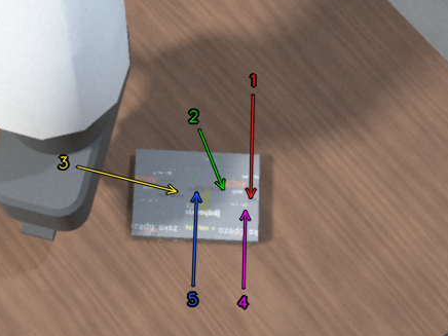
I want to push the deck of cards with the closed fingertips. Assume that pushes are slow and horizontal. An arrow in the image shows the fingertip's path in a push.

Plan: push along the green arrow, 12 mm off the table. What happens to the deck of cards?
It slides, and turns clockwise by about 30° (seen from above).
